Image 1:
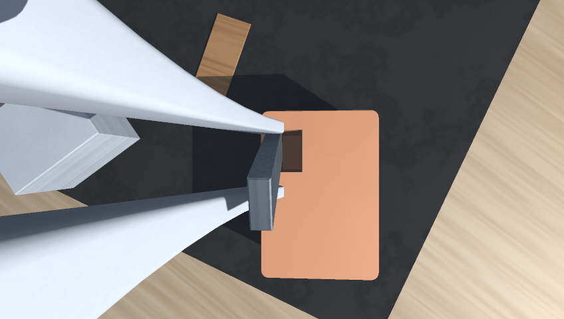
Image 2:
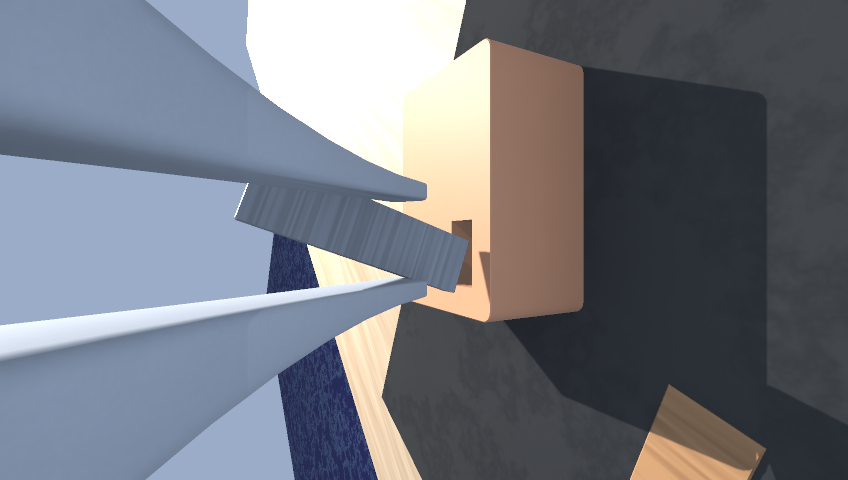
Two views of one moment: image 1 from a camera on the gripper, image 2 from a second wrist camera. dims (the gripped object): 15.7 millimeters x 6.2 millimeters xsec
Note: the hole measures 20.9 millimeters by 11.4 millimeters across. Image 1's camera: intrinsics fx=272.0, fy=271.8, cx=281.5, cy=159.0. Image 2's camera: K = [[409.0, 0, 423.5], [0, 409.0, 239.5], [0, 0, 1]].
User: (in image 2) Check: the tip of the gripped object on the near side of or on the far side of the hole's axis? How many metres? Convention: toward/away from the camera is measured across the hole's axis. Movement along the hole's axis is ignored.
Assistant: near side, 0.0067 m
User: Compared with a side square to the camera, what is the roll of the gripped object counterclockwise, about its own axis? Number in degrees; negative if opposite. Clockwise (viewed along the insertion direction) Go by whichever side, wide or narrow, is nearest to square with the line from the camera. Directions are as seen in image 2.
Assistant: 8
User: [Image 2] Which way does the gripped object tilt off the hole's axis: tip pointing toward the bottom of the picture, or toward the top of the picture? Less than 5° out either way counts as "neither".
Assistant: down
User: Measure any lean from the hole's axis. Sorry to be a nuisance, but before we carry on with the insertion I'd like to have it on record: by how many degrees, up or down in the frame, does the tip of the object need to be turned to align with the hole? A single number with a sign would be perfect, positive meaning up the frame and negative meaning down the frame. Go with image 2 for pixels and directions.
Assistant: +19°
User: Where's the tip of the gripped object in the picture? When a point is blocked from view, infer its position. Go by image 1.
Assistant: (275, 142)
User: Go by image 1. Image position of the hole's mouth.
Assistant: (290, 150)
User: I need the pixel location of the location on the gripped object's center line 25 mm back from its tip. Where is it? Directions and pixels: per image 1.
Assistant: (271, 160)
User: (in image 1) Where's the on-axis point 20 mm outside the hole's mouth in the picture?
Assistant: (289, 149)
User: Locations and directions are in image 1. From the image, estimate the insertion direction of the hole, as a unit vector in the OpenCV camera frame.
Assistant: [0.06, 0.00, 1.00]
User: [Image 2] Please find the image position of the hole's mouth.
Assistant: (461, 253)
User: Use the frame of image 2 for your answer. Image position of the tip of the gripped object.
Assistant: (456, 266)
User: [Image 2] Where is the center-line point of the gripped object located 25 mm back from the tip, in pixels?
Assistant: (382, 238)
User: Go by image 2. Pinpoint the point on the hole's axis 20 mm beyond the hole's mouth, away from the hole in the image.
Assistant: (404, 254)
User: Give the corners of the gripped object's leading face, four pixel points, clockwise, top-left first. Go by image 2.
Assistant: (458, 242), (468, 242), (454, 291), (444, 289)
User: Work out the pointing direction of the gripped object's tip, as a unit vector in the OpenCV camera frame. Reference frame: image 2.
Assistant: [0.83, 0.33, 0.45]
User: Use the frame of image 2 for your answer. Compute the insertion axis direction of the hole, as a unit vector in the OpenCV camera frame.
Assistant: [0.88, 0.00, 0.48]
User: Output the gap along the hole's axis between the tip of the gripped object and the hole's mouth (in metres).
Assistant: 0.0063 m
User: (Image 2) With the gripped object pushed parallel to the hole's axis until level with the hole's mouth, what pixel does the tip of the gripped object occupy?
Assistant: (474, 265)
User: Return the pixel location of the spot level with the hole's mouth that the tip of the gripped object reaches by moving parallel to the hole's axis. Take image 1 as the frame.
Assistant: (276, 143)
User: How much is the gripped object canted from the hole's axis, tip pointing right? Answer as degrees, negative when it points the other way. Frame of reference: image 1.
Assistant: 0
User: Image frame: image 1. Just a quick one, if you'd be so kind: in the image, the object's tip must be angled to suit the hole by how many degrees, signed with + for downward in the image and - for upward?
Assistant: +19°
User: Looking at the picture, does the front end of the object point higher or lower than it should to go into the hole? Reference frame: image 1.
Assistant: higher
